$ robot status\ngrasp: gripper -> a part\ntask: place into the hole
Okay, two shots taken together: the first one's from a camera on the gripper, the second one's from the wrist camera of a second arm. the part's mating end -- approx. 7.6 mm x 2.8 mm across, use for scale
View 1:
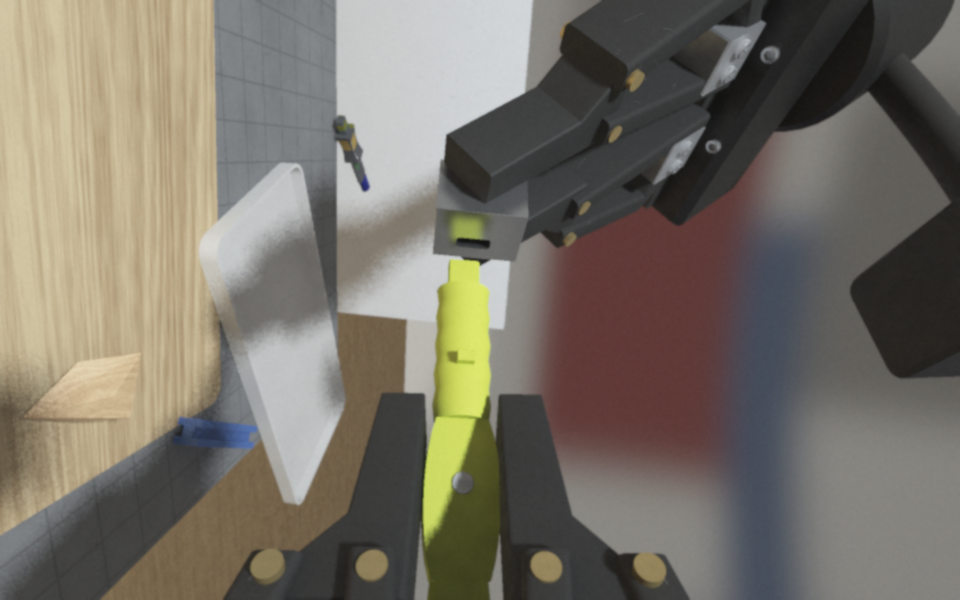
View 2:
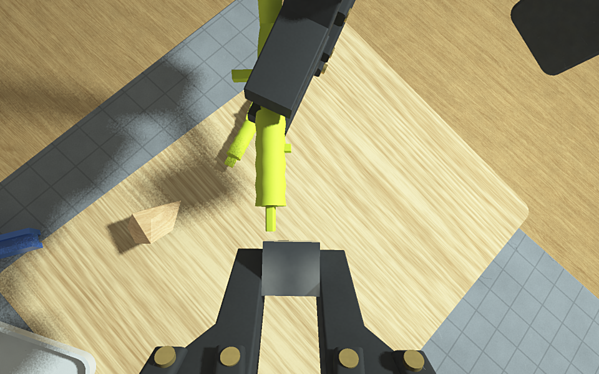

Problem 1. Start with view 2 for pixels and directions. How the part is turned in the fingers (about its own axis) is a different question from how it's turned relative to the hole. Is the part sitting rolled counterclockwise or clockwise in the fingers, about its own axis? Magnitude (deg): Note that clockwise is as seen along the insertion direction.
Clockwise, 7°

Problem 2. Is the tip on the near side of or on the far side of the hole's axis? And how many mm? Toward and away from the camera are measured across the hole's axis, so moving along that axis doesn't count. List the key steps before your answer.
View 2: tip at (270, 231), hole at (283, 240)
View 1: tip at (463, 263), hole at (473, 243)
Let g be the gap along the axis, d the offset away from view 2's camera, and s the offset to the right in view 2
s ≈ -4.3 mm
In view 2 it looks 3.1 mm out along the axis: 1.0 g + 0.02 d = 3.1
In view 1 it looks -2.1 mm across the axis (right is positive): -1.0 d + 0.04 s = -2.1
Solving: g = 3.1 mm, d = 1.9 mm
Answer: Far side, 1.9 mm

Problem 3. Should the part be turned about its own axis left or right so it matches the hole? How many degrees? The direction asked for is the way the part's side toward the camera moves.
Right, 2°

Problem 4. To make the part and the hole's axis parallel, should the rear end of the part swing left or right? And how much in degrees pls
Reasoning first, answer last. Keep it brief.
Tip at (270, 231)
50 mm back along its center line: (270, 89)
If it were straight, that would be at (274, 91)
The difference has a component of 3.8 px left
At about 2.81 px/mm, that's 3.8 / 2.81 = 1.4 mm
Its rear end leans asin(1.4 / 50) = 2° that way, so its tip points right
Answer: Right, 2°

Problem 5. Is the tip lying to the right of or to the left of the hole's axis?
Left

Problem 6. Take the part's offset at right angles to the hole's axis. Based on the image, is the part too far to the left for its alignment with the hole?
Yes

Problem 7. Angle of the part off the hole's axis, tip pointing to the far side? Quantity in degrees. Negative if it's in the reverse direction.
2

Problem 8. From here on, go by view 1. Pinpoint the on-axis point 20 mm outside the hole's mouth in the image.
(470, 312)

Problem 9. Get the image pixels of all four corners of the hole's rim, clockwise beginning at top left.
(457, 237), (489, 240), (488, 248), (456, 245)

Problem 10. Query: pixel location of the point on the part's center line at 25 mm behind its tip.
(462, 353)

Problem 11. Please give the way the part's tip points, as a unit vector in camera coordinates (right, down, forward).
[0.01, -0.86, 0.51]

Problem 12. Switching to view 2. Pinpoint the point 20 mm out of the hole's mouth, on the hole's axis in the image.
(284, 181)

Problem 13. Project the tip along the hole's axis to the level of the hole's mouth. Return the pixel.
(270, 240)

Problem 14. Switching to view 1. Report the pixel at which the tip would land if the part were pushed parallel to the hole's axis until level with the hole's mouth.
(464, 253)
